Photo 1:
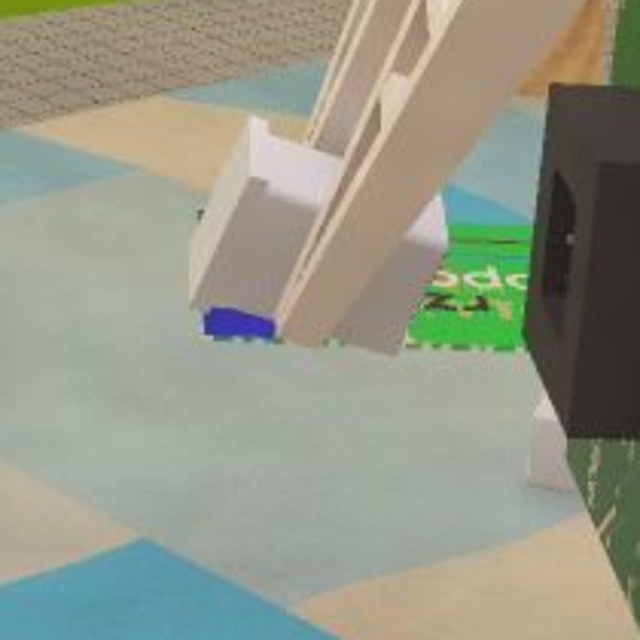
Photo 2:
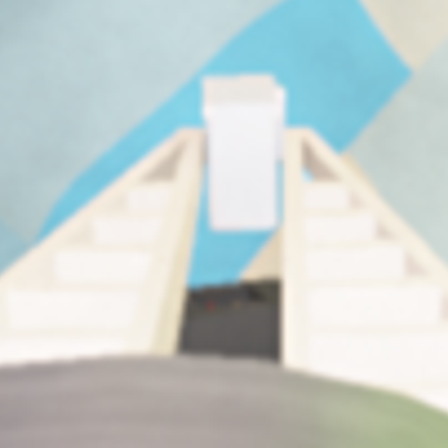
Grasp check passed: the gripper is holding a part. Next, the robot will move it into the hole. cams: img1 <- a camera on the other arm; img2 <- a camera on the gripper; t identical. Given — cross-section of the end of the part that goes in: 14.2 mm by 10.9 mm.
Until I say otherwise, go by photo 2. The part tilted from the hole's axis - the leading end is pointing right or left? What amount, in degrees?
2° left

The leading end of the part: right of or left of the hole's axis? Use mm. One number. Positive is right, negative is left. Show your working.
Leading end at [242, 212], hole at [227, 296]
Gap along the axis ≈ 12.8 mm
Pushed straight in, it lands at [248, 289]
Its miss has a component of 22.2 px right
Scale that way ≈ 6.12 px/mm
Offset = 22.2 / 6.12 = 3.6 mm
So: 3.6

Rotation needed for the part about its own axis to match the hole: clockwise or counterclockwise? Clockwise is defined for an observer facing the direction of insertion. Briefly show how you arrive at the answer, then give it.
Across its leading end, its midline runs from [209, 214] to [275, 211]
Matched to the hole, that would run from [210, 216] to [274, 209]
So it's rolled about 12° clockwise
So: counterclockwise

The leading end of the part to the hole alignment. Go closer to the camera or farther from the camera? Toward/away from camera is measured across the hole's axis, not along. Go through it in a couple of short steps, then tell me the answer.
Photo 2: leading end at [242, 212], hole at [227, 296]
Photo 1: leading end at [418, 274], hole at [557, 254]
Let g be the gap along the axis, d the offset away from photo 2's camera, and s the offset to the right in photo 2
s ≈ 3.6 mm
In photo 2 it looks 13.5 mm out along the axis: 0.98 g + 0.18 d = 13.5
In photo 1 it looks 2.4 mm across the axis (down is positive): 0.84 d - 0.55 s = 2.4
Solving: g = 12.8 mm, d = 5.2 mm
So: closer

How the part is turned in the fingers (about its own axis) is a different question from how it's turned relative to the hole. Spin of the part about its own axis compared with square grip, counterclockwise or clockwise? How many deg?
4° counterclockwise

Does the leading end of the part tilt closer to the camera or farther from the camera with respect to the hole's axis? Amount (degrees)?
17° farther

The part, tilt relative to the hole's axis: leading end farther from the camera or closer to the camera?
farther

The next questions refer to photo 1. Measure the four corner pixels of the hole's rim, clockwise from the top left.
[555, 165], [577, 204], [561, 345], [539, 300]

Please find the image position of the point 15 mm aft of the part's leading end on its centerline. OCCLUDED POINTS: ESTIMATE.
[276, 228]

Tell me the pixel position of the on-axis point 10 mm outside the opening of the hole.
[457, 250]

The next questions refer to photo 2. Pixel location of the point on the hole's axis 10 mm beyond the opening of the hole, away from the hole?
[222, 235]

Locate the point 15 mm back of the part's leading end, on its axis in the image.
[240, 126]

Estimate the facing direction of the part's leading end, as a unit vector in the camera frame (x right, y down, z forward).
[0.01, 0.92, 0.39]

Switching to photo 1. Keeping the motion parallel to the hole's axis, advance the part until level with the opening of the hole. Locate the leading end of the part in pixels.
[544, 277]

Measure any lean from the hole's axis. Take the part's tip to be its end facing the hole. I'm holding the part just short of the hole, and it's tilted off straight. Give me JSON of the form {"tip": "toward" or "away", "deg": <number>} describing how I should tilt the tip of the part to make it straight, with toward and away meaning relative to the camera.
{"tip": "toward", "deg": 7}

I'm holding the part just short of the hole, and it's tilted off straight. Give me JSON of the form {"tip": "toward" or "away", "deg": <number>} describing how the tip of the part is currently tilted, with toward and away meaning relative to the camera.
{"tip": "away", "deg": 7}
